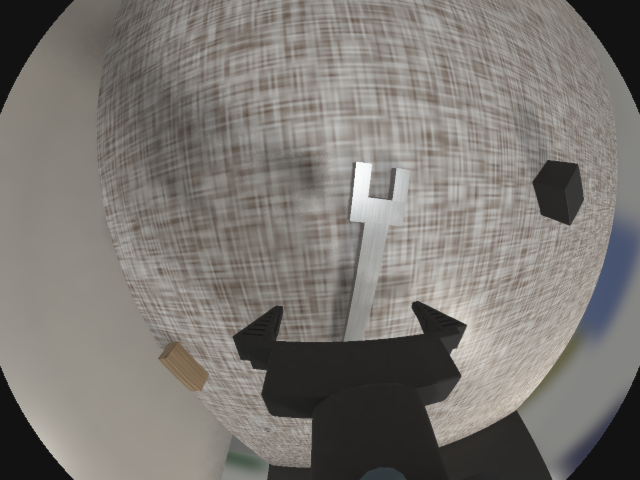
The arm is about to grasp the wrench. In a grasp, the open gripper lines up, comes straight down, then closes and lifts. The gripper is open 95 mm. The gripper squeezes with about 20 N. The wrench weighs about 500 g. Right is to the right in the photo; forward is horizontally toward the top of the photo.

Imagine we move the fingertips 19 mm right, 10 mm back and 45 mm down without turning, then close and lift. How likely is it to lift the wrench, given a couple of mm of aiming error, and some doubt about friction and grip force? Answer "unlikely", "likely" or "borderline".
likely

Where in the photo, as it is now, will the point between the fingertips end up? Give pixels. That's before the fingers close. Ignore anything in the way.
(363, 288)

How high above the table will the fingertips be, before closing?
6 mm

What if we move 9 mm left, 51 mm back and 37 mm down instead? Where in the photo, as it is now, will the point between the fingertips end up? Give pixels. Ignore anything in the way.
(332, 326)

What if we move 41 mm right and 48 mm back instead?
(391, 349)

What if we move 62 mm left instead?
(263, 307)

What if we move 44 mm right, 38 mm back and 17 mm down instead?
(392, 328)
